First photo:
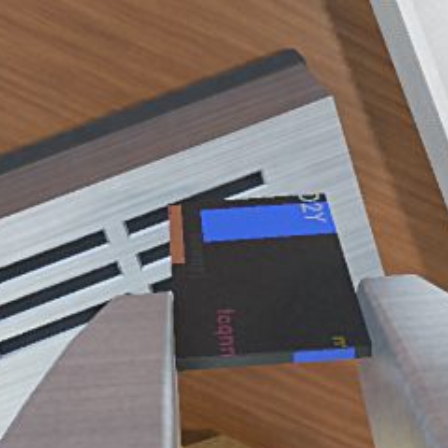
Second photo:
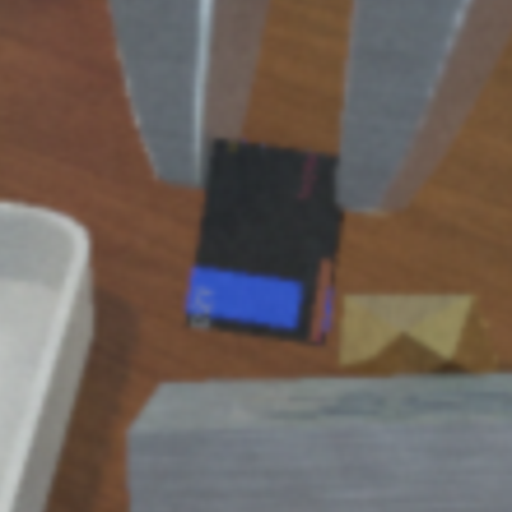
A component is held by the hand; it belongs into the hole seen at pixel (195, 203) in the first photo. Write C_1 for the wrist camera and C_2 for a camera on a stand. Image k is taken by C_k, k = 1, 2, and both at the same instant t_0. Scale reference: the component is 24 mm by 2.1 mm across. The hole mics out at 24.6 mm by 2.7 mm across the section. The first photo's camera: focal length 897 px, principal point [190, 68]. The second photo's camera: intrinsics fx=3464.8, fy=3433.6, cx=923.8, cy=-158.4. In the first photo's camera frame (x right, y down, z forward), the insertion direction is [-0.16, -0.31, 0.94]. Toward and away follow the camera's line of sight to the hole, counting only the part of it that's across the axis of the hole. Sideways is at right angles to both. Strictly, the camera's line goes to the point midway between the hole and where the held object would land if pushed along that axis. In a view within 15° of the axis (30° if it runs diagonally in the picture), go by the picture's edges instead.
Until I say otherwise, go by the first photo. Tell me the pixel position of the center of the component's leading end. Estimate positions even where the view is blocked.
[246, 203]

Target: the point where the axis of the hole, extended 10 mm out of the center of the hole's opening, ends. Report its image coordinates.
[206, 232]

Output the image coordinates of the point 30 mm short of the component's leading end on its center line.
[271, 347]

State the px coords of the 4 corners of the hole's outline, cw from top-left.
[125, 222], [261, 171], [265, 185], [130, 236]

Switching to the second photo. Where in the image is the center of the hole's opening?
[303, 414]

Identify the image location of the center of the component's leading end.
[254, 335]

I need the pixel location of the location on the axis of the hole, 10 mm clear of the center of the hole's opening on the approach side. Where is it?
[302, 356]

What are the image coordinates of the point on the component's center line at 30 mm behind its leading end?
[281, 158]

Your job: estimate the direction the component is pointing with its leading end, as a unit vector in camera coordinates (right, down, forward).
[-0.13, 0.99, -0.08]

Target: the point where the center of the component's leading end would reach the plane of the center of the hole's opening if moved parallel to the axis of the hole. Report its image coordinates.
[255, 421]

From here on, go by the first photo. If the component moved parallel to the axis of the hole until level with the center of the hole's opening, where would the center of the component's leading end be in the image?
[227, 164]

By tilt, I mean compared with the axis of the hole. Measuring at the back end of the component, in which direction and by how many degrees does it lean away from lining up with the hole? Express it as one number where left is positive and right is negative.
+9°

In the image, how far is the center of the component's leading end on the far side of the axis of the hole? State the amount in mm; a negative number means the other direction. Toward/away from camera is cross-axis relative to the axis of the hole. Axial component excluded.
-5

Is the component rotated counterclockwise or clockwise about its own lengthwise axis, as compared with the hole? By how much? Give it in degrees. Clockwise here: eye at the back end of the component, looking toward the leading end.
Clockwise, 14°

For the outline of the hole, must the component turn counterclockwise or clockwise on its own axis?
Counterclockwise

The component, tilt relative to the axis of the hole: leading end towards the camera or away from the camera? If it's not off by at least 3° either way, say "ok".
Towards

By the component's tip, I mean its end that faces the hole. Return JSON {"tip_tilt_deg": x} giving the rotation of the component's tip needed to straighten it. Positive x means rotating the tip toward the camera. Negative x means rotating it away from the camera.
{"tip_tilt_deg": -6}

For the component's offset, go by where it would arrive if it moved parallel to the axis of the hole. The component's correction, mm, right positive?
-8 mm

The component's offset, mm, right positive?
8 mm

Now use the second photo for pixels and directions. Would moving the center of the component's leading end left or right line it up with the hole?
Right

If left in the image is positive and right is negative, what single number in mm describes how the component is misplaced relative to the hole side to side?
+8 mm
